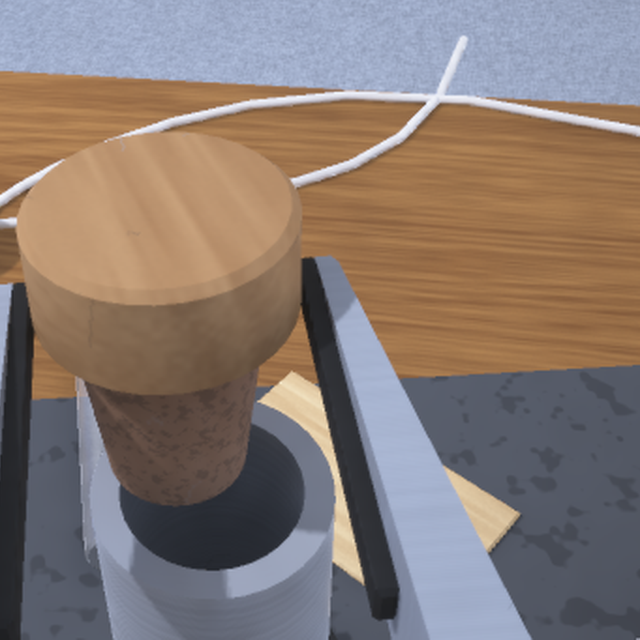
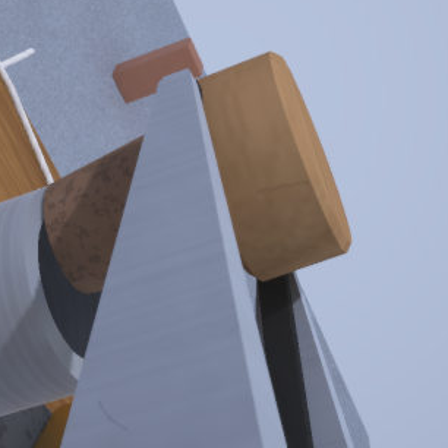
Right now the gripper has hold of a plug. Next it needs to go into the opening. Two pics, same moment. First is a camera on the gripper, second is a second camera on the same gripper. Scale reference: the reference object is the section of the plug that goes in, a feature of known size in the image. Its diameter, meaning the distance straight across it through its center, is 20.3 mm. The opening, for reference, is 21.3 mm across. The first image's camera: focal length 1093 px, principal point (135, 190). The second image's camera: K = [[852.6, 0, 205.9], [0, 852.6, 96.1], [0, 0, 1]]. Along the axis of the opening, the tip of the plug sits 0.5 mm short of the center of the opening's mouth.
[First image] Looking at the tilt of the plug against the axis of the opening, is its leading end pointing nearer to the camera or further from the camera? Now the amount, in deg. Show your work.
Leading end at (177, 450)
30 mm back along its center line: (161, 252)
If it were straight, that would be at (160, 261)
The difference has a component of 9.3 px further from the camera
At about 6.49 px/mm, that's 9.3 / 6.49 = 1.4 mm
Its tail end leans asin(1.4 / 30) = 3° that way, so its leading end points nearer to the camera
Answer: Nearer, 3°

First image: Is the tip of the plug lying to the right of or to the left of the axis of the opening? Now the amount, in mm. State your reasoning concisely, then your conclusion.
Leading end at (177, 450), opening at (211, 488)
Gap along the axis ≈ 0.5 mm
Pushed straight in, it lands at (177, 453)
Its miss has a component of 30.7 px to the left
Scale that way ≈ 8.59 px/mm
Offset = 30.7 / 8.59 = 3.6 mm
Answer: Left, 3.6 mm

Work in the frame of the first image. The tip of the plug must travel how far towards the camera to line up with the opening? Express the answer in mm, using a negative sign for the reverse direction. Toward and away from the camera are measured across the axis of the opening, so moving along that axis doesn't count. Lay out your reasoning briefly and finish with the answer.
The first image: leading end at (177, 450), opening at (211, 488)
The second image: leading end at (72, 237), opening at (77, 283)
Let g be the gap along the axis, d the offset away from the first image's camera, and s the offset to the right in the first image
s ≈ -3.6 mm
In the first image it looks 4.5 mm out along the axis: 0.6 g + 0.8 d + 0.02 s = 4.5
In the second image it looks 1.0 mm out along the axis: 0.91 g + 0.29 d + 0.29 s = 1.0
Solving: g = 0.6 mm, d = 5.3 mm
Answer: 5.3
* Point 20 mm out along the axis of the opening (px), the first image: (203, 368)
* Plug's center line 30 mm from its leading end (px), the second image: (272, 164)
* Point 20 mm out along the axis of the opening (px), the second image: (211, 240)
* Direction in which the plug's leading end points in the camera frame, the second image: [-0.92, 0.35, 0.17]
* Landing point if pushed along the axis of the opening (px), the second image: (68, 238)
